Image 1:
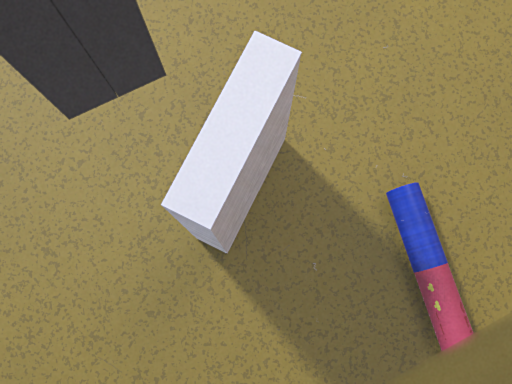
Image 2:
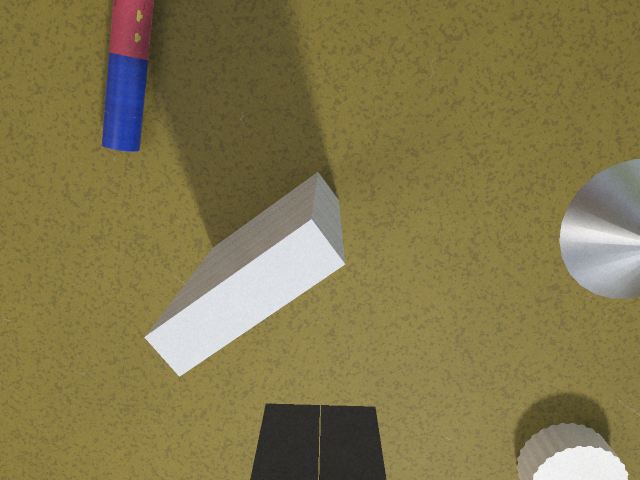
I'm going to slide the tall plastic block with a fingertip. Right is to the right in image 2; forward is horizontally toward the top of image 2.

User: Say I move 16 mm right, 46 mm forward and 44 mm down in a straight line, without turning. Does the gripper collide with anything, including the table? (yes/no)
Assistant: no
